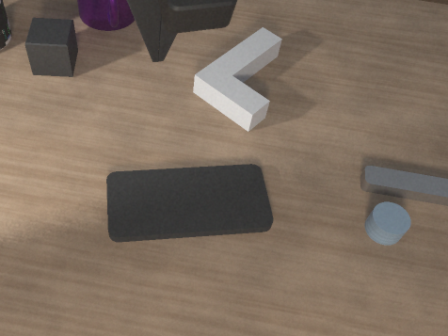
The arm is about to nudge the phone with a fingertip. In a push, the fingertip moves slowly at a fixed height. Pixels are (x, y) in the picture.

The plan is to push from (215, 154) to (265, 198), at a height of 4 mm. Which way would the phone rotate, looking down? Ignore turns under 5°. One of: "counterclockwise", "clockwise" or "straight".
clockwise
